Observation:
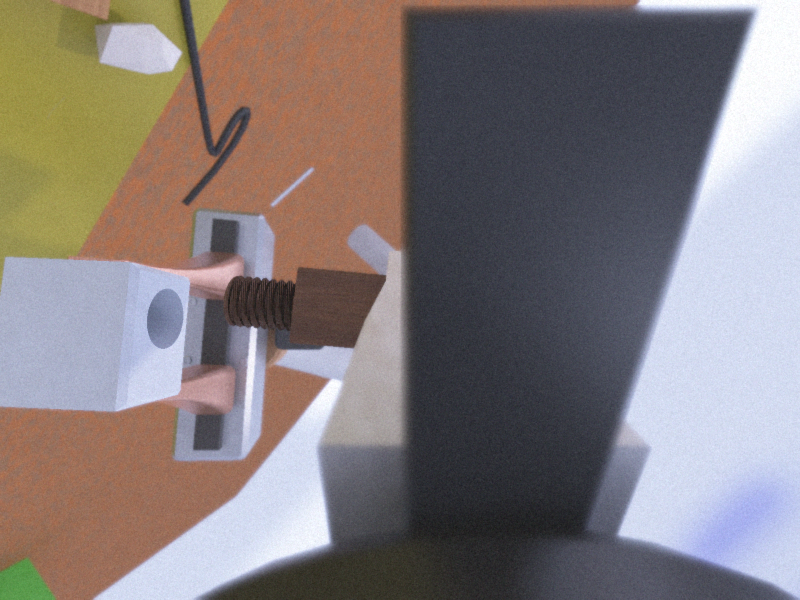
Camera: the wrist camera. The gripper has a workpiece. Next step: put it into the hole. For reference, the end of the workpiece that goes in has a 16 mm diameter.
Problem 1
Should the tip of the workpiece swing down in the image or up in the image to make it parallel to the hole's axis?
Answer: down

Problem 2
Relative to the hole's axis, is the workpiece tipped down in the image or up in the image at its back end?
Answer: down

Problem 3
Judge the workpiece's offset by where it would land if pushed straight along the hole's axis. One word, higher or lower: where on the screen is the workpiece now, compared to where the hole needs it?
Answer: higher

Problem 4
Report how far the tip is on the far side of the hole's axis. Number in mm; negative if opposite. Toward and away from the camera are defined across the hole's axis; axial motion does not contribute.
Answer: 7

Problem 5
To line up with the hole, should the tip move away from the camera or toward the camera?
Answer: toward
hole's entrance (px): (166, 318)
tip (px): (234, 300)
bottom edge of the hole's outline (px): (164, 348)
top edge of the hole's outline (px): (168, 288)
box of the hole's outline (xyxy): [146, 288, 183, 348]
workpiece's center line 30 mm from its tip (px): (331, 309)
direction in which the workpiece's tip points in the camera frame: [-1.00, -0.09, 0.00]
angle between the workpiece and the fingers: 88°
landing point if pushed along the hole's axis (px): (181, 298)
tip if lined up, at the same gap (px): (222, 321)
